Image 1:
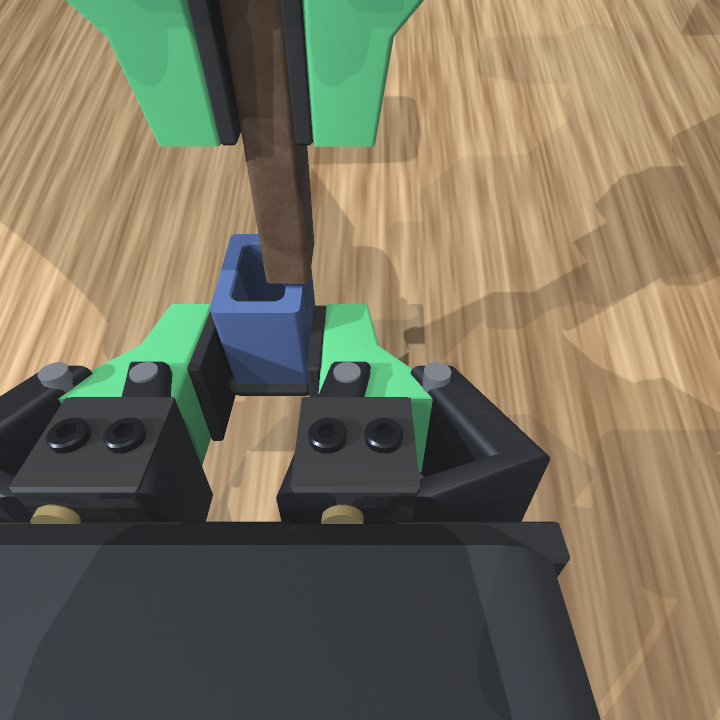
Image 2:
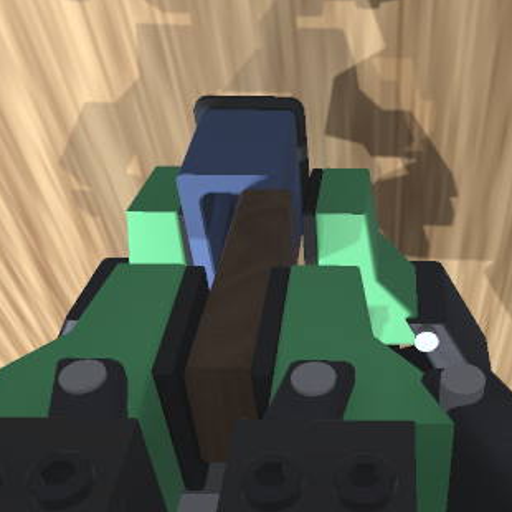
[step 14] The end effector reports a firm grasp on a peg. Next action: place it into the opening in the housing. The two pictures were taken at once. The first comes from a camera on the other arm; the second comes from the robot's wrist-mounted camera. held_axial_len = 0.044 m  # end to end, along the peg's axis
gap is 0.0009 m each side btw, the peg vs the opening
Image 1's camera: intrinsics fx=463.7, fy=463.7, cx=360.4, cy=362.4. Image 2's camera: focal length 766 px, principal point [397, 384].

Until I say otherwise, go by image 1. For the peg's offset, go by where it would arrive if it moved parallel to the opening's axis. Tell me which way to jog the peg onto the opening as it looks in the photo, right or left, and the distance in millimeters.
Left, 5.8 millimeters
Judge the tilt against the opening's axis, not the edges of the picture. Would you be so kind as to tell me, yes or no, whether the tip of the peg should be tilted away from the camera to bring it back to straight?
Yes
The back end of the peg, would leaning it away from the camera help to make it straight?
No
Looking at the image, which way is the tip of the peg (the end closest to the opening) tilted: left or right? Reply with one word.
left
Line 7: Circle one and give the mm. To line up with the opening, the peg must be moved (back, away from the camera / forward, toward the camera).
Forward, toward the camera, 0.6 mm
